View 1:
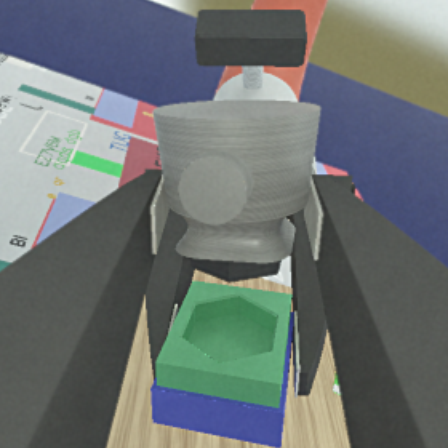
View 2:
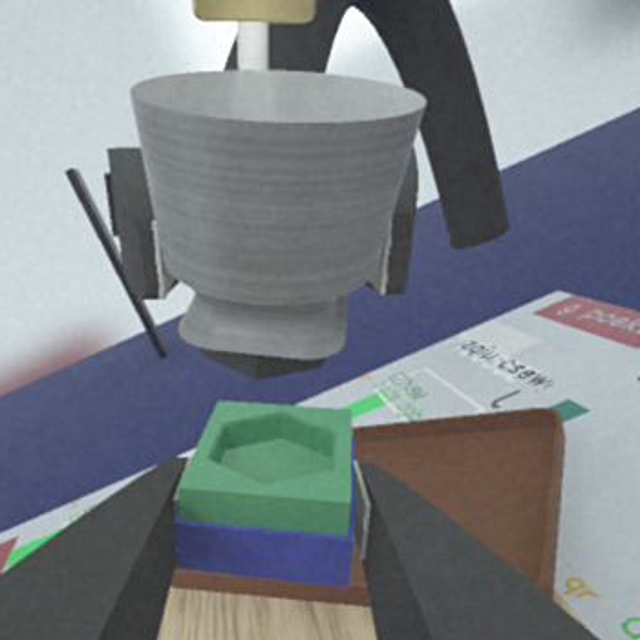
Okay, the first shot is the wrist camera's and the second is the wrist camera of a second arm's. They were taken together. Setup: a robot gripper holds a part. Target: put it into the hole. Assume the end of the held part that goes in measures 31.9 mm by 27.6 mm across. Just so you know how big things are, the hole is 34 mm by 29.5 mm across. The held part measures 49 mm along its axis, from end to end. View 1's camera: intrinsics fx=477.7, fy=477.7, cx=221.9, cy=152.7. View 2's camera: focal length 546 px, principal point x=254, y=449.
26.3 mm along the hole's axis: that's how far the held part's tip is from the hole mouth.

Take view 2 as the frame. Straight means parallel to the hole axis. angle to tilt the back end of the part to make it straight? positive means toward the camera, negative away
-9°
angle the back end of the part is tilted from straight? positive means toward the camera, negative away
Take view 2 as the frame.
+9°
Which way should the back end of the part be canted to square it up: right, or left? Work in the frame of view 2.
It should be canted left.
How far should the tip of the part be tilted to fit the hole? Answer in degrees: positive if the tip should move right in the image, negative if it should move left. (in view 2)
+2°
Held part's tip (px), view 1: x=238, y=261
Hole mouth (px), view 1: x=230, y=324
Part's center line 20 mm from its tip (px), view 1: x=237, y=201
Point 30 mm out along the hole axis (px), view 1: x=231, y=248
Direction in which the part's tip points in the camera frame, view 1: [0.02, 0.98, 0.20]
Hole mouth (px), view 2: x=274, y=444
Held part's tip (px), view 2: x=265, y=344
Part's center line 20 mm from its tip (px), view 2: x=270, y=259
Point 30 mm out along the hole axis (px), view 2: x=275, y=330
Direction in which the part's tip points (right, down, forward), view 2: [-0.03, 0.75, 0.66]
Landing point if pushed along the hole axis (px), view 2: x=265, y=441
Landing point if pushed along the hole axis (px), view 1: x=236, y=327
